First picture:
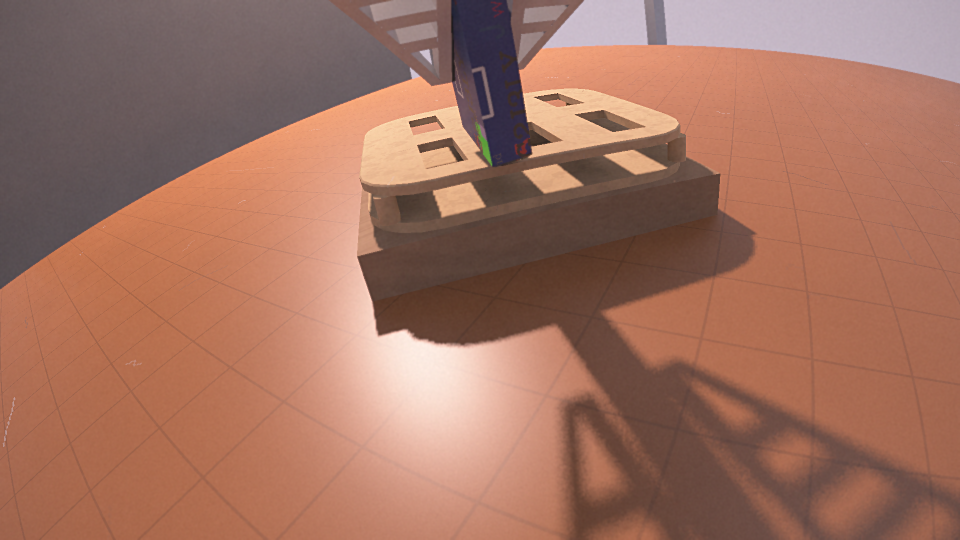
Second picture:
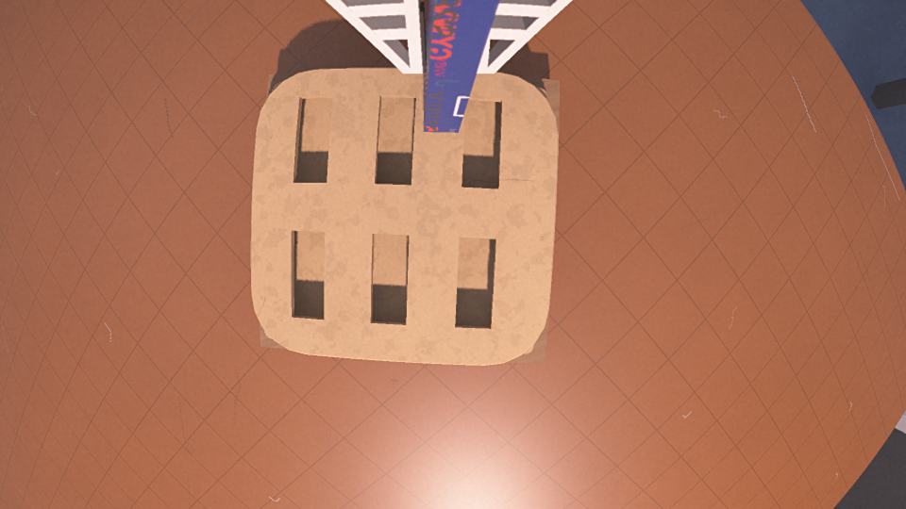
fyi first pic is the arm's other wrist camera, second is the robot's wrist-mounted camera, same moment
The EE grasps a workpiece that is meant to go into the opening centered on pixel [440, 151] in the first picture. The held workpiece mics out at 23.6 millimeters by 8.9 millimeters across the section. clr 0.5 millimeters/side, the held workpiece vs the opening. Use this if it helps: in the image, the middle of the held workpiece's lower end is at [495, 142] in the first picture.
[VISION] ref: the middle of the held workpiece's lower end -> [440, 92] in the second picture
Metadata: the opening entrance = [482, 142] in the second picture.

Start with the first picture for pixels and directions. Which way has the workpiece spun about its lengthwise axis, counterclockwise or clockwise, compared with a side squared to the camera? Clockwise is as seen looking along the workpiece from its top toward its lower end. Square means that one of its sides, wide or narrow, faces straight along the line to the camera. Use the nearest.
Counterclockwise
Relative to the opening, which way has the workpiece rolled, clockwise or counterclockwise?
Counterclockwise
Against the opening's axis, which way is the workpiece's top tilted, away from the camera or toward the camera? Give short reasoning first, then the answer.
If it were straight, the workpiece would be seen about 75° from end-on
It's seen about 64° from end-on
Its top leans 75 - 64 = 11° toward the camera, so its lower end points away from the camera
Final answer: Toward
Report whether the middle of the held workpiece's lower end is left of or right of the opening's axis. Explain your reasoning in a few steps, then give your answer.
Lower end at [495, 142], opening at [440, 151]
Gap along the axis ≈ 2.8 mm
Pushed straight in, it lands at [497, 153]
Its miss has a component of 55.5 px right
Scale that way ≈ 4.17 px/mm
Offset = 55.5 / 4.17 = 13.3 mm
Final answer: Right
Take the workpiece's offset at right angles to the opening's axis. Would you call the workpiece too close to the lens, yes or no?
Yes
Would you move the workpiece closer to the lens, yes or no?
No
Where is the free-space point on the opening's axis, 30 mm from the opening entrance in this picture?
[417, 34]
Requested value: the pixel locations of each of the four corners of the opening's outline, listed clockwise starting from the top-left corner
[416, 145], [451, 137], [468, 159], [425, 169]
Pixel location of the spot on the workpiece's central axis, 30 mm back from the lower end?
[468, 14]
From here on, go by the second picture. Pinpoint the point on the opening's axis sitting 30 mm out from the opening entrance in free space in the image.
[493, 117]
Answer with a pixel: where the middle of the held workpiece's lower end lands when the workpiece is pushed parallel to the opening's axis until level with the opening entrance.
[440, 95]
